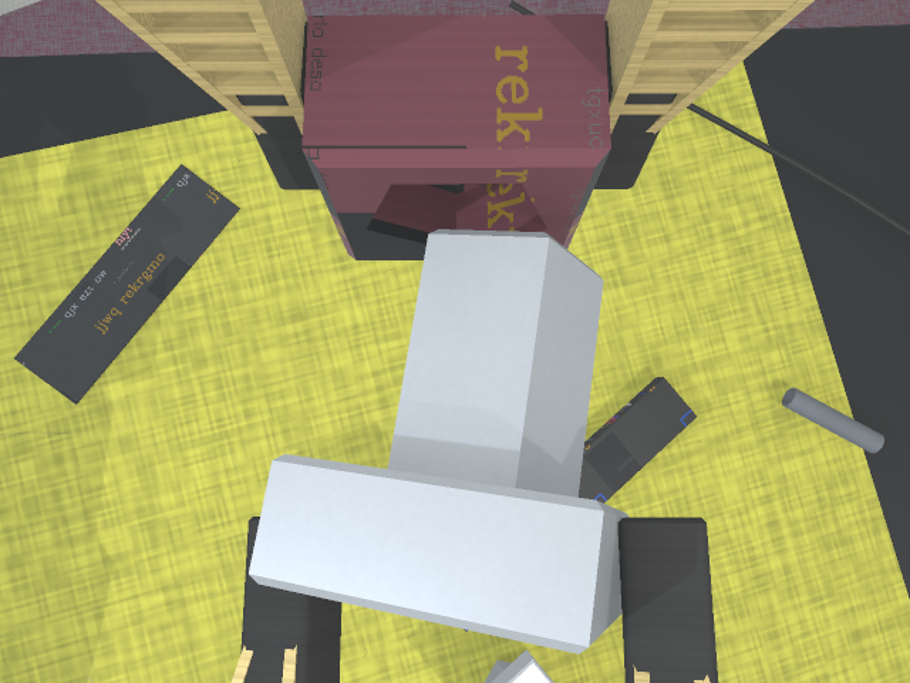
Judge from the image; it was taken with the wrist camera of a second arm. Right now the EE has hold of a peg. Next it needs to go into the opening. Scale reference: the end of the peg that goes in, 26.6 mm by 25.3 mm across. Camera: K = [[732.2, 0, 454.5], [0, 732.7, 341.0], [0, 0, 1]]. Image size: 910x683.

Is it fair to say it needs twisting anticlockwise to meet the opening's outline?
No
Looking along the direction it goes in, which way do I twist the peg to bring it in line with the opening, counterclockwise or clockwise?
Twist it 17° clockwise.
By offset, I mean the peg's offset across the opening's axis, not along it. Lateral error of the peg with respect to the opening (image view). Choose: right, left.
Right
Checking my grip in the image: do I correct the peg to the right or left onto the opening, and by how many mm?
Left, 7.5 mm
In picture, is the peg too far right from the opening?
Yes
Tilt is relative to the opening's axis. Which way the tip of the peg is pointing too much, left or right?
It points too much to the right.
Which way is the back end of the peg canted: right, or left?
It's canted left.
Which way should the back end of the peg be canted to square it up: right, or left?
It should be canted right.
